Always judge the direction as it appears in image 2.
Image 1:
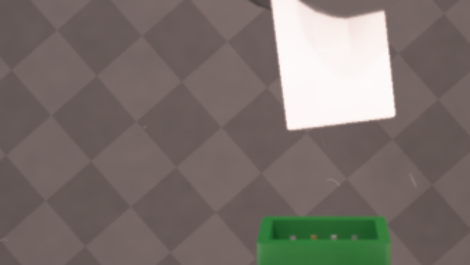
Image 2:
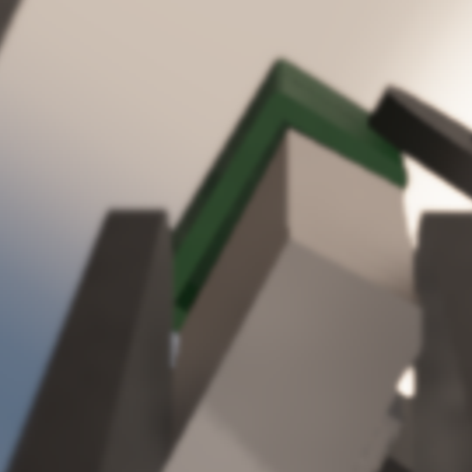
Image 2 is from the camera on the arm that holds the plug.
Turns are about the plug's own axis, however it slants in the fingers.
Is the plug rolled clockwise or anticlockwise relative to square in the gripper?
clockwise
